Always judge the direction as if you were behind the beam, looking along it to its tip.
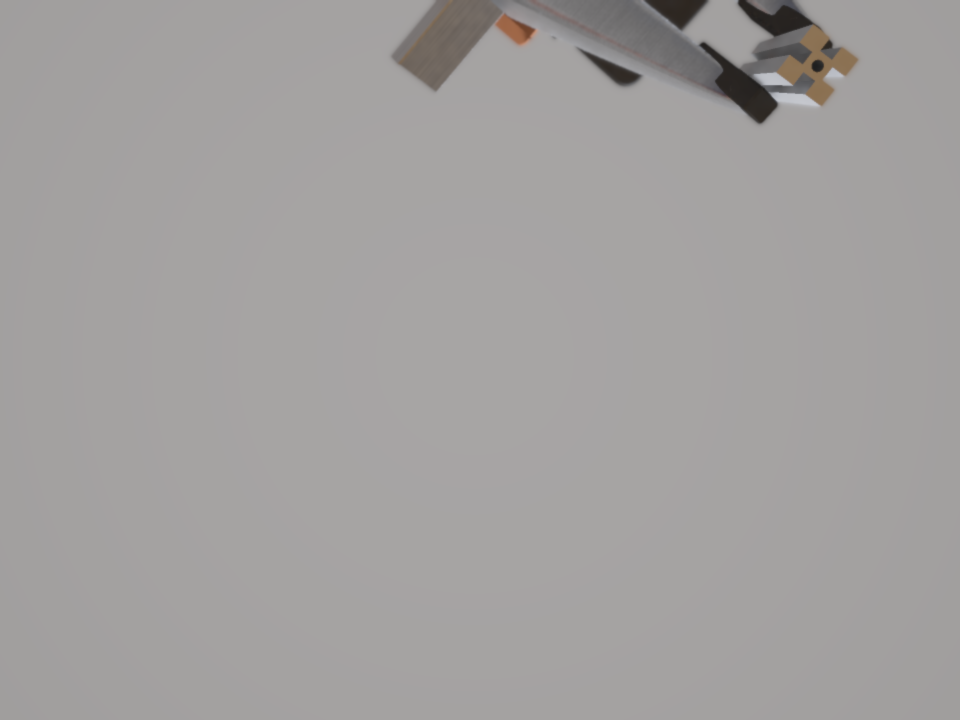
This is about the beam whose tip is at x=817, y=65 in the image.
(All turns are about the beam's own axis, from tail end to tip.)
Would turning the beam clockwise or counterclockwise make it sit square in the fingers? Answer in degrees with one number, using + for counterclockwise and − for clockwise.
4.9
